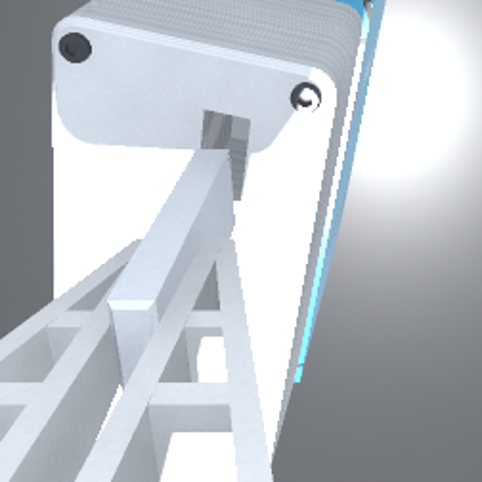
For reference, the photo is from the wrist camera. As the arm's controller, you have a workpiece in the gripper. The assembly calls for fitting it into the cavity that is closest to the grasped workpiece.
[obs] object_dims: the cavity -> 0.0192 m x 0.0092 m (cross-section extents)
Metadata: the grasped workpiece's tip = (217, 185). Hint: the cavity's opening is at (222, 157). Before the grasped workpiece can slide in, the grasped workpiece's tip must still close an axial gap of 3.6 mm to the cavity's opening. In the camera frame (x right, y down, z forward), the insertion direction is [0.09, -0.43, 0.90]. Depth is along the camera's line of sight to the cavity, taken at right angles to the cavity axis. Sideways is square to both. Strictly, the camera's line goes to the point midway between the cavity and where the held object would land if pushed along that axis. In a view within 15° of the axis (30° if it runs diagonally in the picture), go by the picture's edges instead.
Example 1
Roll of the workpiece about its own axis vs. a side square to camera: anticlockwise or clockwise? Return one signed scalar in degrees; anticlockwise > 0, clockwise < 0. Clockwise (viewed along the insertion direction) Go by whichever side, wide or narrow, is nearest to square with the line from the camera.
27
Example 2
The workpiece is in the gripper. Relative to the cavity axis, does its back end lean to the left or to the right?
Right
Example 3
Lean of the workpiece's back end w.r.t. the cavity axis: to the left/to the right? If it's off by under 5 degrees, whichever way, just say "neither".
neither
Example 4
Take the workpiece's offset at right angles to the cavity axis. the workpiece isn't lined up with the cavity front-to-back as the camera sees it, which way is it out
back, away from the camera
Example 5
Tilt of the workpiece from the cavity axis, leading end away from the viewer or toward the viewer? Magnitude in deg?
Away, 6 degrees
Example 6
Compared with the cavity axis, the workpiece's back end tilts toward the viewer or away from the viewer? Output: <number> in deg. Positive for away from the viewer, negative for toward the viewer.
-6
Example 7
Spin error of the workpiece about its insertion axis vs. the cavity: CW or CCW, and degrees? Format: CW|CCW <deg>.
CCW 11
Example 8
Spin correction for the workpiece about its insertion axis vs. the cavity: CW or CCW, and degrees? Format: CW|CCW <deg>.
CW 11
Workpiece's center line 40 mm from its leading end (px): (157, 310)
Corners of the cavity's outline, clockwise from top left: (204, 109), (251, 119), (240, 202), (196, 192)
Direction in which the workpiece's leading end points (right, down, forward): [0.00, -0.36, 0.93]
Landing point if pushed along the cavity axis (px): (222, 176)
